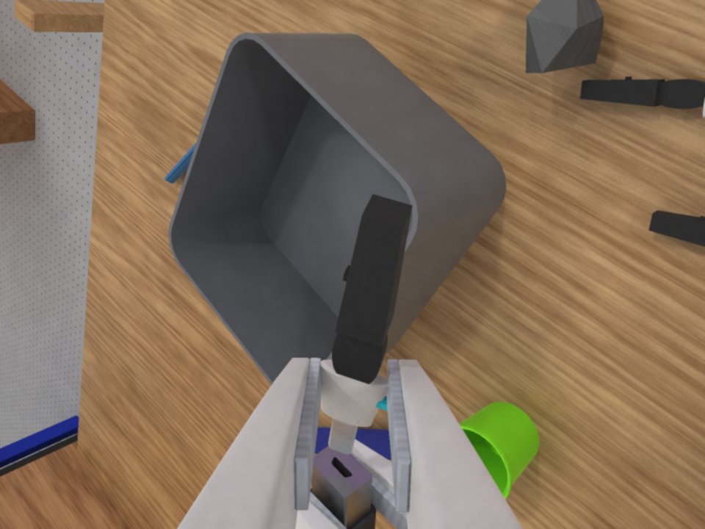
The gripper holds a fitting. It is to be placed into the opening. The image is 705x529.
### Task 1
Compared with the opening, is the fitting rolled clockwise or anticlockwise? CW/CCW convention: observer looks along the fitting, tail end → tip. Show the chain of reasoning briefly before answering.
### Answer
Across its tip, its midline runs from (327, 445) to (350, 453)
Matched to the opening, that would run from (331, 440) to (347, 458)
So it's rolled about 32° anticlockwise
Answer: anticlockwise
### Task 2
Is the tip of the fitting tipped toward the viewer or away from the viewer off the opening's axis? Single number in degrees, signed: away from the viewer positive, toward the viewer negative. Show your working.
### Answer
If it were straight, the fitting would be seen about 34° from end-on
It's seen about 31° from end-on
Its tail end leans 34 - 31 = 3° toward the viewer, so its tip points away from the viewer
Answer: 3
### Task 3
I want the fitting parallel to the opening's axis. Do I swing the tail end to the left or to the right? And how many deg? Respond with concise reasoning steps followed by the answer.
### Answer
Tip at (339, 449)
50 mm back along its center line: (366, 315)
If it were straight, that would be at (338, 301)
The difference has a component of 27.8 px to the right
At about 5.08 px/mm, that's 27.8 / 5.08 = 5.5 mm
Its tail end leans asin(5.5 / 50) = 6° that way, so its tip points to the left
Answer: left, 6°
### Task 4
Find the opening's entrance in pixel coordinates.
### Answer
(340, 467)
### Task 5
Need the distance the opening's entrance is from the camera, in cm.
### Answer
17.2 cm
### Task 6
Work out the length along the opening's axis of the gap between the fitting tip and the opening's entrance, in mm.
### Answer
8.2 mm
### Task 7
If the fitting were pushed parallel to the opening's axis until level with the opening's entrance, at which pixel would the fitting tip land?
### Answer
(339, 468)
